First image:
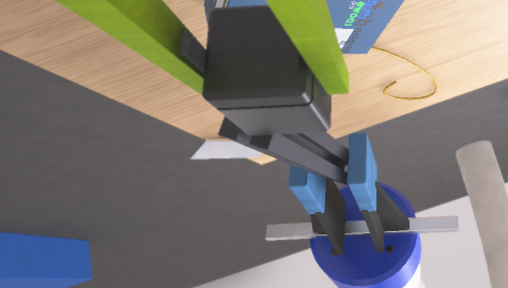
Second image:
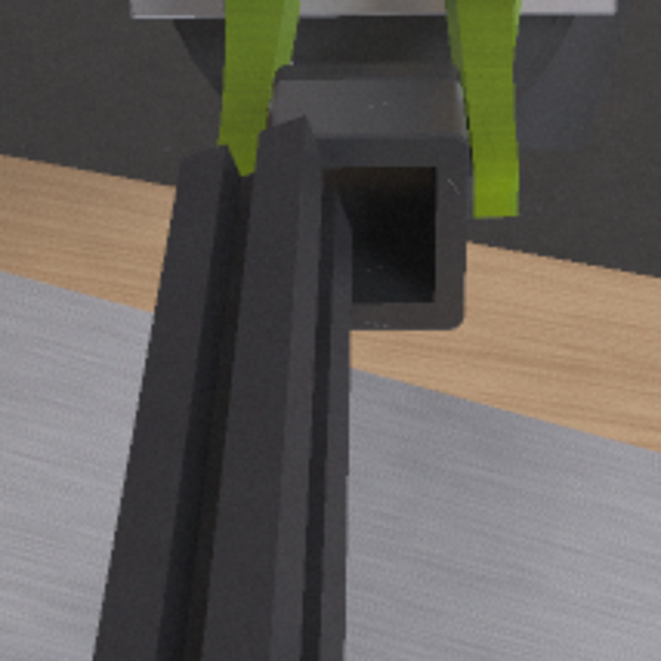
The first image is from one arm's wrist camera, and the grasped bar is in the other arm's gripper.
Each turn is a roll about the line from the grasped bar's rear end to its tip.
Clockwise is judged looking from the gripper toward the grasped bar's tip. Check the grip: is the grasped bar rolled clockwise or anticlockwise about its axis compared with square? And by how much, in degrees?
20° anticlockwise

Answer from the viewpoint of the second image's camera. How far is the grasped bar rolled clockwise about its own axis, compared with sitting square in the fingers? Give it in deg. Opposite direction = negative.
-20

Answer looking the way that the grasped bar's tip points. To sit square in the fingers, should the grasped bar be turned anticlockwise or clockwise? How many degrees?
20° clockwise
